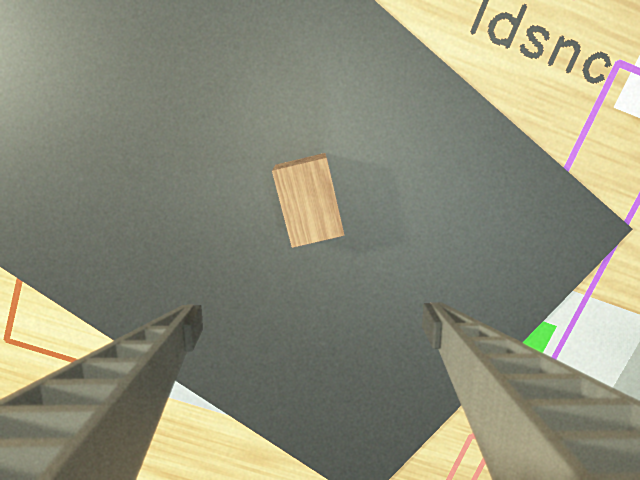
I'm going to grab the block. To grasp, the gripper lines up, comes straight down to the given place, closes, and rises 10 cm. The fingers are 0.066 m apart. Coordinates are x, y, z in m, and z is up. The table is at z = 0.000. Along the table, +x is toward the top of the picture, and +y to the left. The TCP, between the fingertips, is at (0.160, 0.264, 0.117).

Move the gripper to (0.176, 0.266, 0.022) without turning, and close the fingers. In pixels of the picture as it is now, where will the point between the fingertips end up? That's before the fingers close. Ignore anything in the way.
(307, 202)

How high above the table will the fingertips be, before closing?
0.022 m

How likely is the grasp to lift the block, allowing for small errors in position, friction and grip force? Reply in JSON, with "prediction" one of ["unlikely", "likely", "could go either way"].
{"prediction": "could go either way"}
